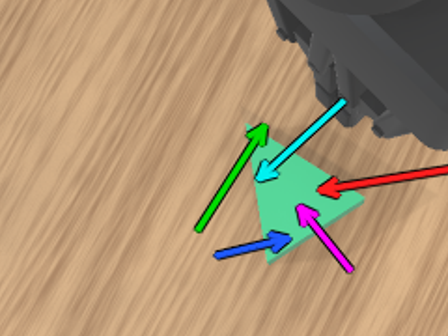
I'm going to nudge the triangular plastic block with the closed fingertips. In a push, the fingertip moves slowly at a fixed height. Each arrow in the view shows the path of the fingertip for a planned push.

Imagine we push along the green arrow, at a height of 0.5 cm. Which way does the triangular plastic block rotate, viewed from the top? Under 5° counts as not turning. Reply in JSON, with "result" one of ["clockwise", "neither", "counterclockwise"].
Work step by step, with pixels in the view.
The push goes from [198, 229] to [263, 127].
In the view, it goes mostly up.
The center of mass is at [293, 196].
The push's line passes left of the center of mass.
Pushing up, left of the center of mass, turns it clockwise.
Answer: {"result": "clockwise"}
